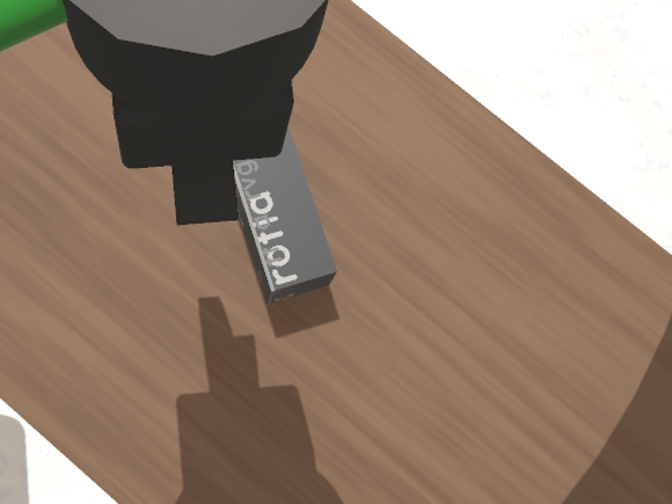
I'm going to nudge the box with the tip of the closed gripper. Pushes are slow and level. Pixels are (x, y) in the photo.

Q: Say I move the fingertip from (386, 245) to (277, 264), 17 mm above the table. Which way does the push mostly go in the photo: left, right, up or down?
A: left

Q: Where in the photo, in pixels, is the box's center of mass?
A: (277, 217)

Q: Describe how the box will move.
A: It slides, and turns clockwise by about 35° (seen from above).
